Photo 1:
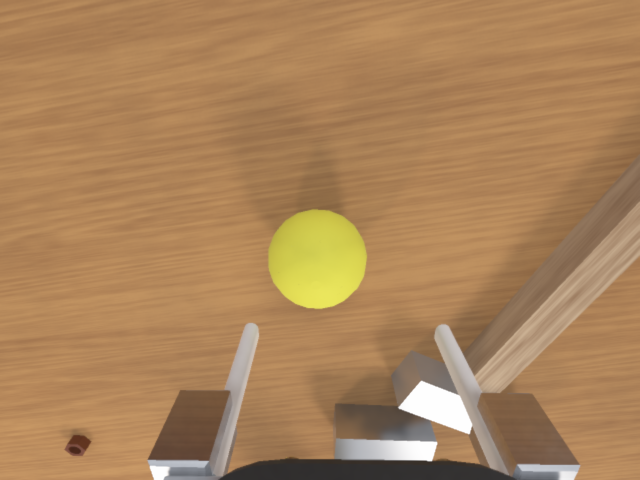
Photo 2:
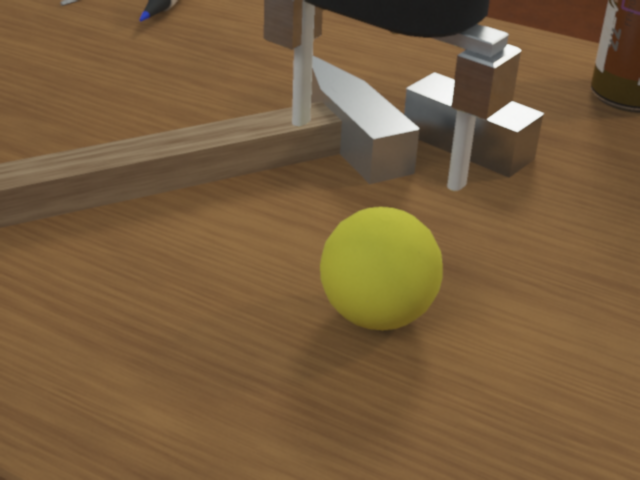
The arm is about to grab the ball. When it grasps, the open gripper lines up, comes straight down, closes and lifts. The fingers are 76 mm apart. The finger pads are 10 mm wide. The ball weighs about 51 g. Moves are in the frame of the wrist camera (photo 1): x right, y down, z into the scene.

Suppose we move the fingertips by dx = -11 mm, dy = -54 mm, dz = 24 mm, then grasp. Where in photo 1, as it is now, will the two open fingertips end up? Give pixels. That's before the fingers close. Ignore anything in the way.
(247, 210) and (396, 210)

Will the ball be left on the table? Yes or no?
Yes

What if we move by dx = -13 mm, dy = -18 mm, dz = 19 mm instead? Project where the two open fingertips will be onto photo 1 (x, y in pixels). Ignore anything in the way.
(240, 282) and (394, 283)
